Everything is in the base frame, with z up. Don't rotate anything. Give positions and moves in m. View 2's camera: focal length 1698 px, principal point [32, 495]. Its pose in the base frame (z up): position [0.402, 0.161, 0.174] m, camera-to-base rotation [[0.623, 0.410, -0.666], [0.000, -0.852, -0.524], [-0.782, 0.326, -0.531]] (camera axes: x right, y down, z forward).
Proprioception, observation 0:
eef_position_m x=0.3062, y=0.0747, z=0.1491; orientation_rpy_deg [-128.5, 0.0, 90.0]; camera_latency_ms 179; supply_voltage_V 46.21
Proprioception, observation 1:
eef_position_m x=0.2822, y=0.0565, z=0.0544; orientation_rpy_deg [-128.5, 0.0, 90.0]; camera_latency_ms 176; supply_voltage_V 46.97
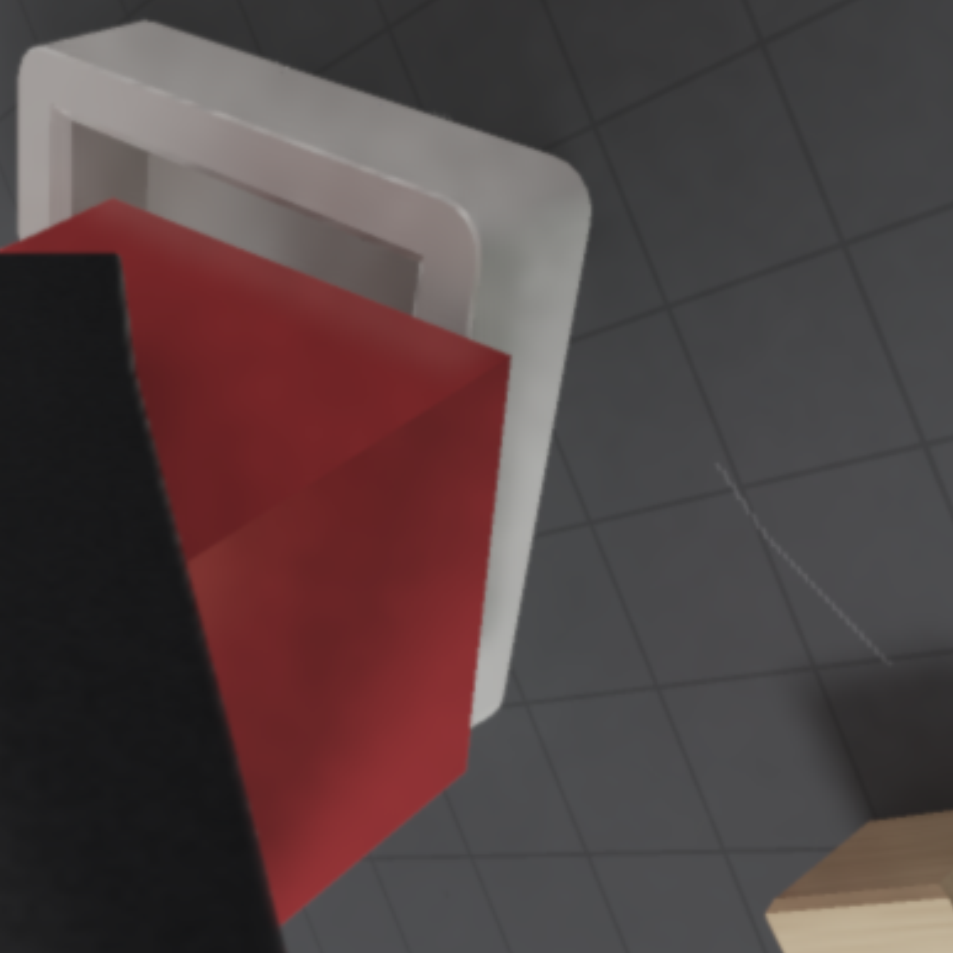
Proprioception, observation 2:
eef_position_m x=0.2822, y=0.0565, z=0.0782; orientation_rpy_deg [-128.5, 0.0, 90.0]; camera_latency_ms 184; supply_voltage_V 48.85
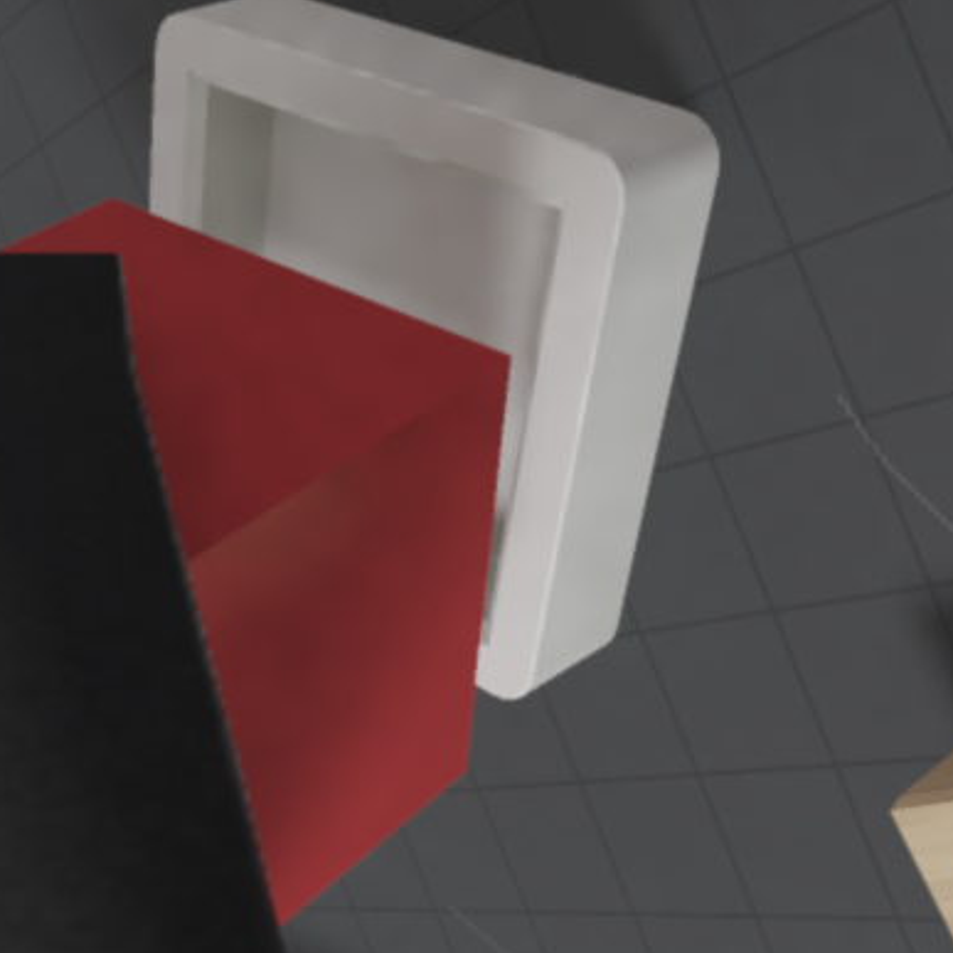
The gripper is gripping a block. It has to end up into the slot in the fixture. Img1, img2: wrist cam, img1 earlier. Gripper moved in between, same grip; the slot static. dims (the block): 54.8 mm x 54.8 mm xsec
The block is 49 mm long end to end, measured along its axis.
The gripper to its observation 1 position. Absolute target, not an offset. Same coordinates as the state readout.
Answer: x=0.2822, y=0.0565, z=0.0544
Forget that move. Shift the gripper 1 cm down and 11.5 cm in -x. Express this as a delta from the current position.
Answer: x=-0.1150, y=0.0000, z=-0.0100
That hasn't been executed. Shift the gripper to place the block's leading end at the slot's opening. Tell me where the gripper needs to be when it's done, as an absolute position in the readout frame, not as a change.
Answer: x=0.2635, y=0.0570, z=0.0504
